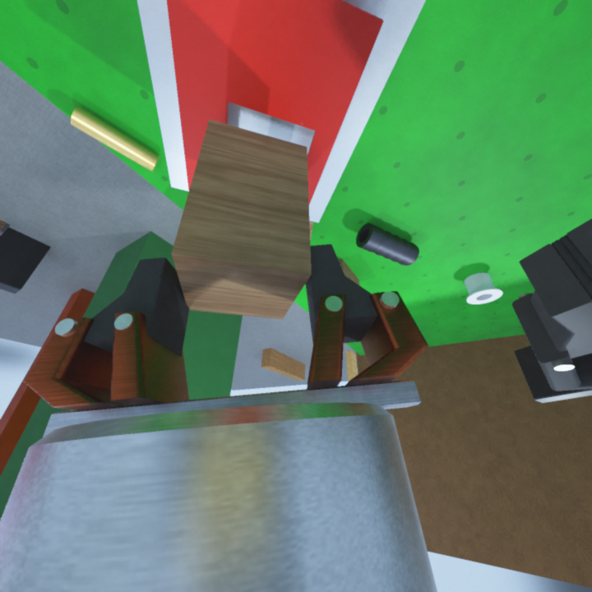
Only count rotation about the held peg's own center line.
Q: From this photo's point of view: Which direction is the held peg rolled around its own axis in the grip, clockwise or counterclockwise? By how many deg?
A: clockwise, 16.9°
